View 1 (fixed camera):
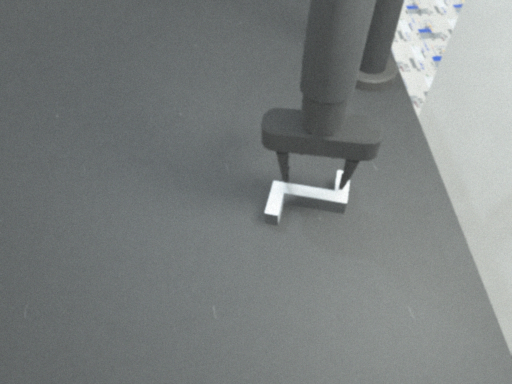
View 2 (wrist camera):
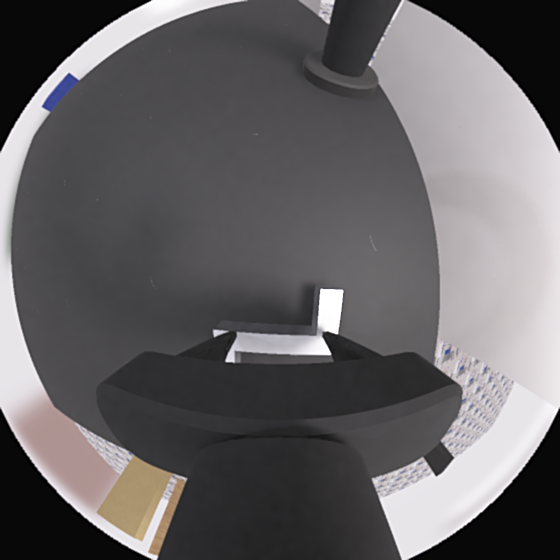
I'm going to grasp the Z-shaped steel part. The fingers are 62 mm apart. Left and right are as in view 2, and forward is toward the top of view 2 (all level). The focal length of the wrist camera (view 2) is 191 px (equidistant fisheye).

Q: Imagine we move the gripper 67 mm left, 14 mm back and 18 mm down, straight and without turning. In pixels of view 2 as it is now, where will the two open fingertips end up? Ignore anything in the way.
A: (173, 335) and (236, 340)

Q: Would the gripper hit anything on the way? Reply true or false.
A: true

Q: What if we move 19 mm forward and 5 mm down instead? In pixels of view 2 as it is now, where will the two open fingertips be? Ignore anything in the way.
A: (237, 307) and (322, 307)

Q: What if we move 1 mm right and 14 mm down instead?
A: (242, 327) and (320, 327)

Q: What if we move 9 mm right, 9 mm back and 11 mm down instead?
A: (251, 340) and (329, 339)
